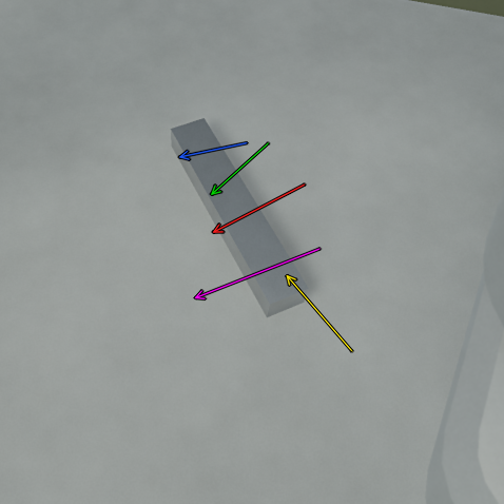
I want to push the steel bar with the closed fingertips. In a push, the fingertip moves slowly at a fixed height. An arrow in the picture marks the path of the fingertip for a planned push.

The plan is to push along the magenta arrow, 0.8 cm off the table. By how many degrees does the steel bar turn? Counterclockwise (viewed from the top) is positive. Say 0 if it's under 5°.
-44
